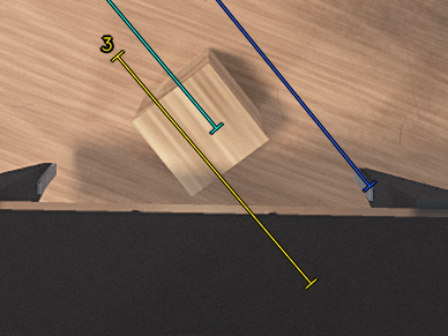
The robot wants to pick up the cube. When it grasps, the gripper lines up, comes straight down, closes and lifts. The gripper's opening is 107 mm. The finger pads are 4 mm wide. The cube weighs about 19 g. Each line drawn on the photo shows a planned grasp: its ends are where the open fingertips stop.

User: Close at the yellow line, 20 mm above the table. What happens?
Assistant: It's held firmly, and lifts cleanly.
